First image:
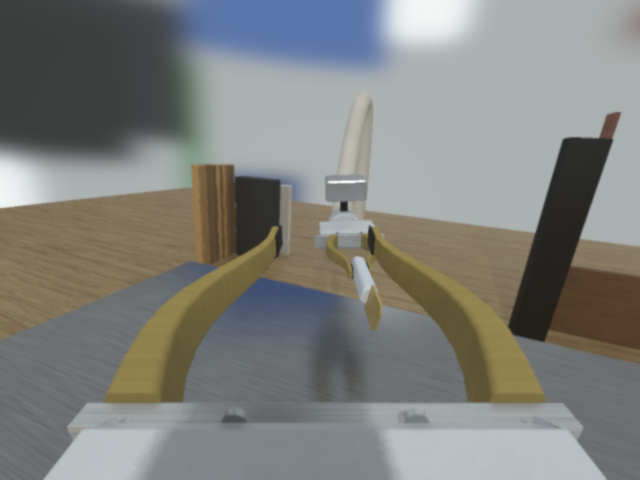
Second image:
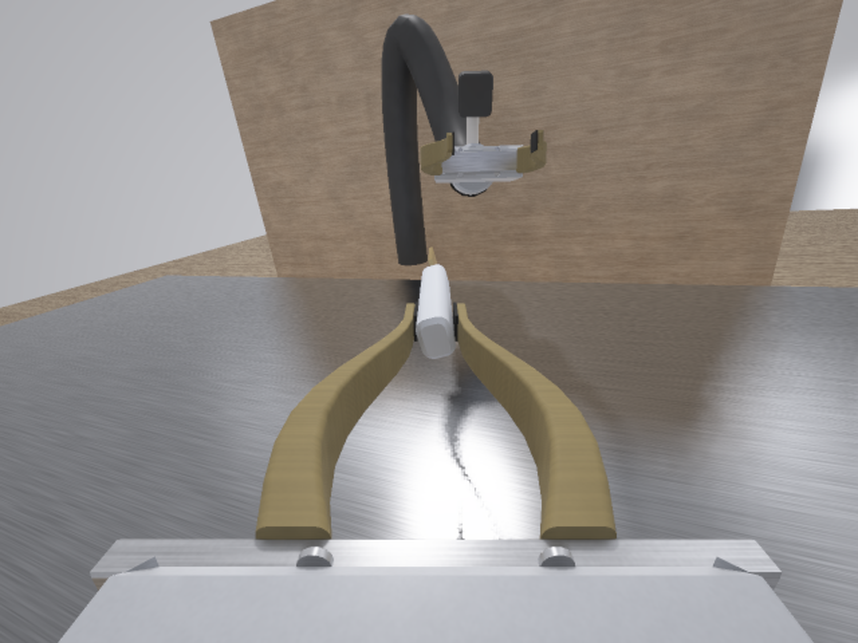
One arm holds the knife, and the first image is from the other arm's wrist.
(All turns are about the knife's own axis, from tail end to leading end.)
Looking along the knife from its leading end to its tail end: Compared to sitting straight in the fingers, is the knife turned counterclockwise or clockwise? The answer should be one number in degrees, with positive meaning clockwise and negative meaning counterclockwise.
16

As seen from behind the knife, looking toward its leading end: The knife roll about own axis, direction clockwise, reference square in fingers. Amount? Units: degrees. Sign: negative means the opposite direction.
-16

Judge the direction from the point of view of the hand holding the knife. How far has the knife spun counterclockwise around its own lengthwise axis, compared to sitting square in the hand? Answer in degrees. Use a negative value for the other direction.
16

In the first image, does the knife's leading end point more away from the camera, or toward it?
toward

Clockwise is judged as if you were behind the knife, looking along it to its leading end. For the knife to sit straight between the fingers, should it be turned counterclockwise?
no
